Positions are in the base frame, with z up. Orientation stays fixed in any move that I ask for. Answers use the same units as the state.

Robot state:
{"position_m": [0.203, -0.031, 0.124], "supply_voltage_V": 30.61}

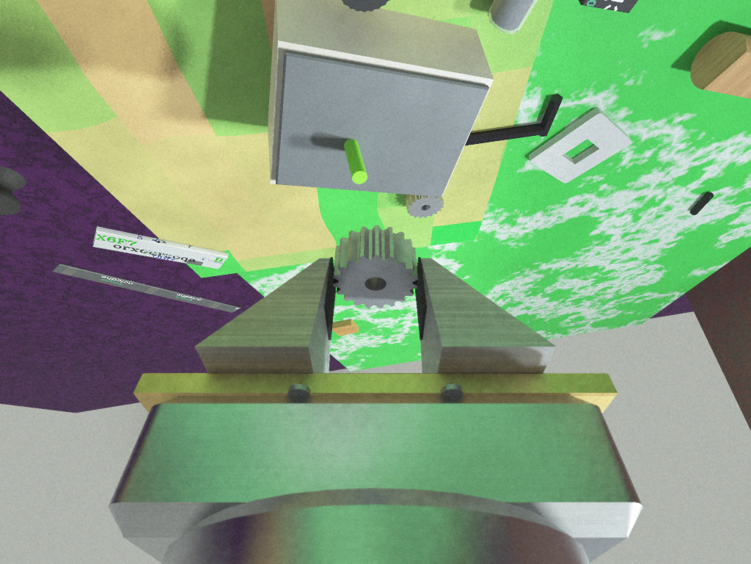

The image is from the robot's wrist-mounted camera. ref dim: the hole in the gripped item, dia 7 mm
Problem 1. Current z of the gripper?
0.124
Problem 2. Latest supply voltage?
30.61 V
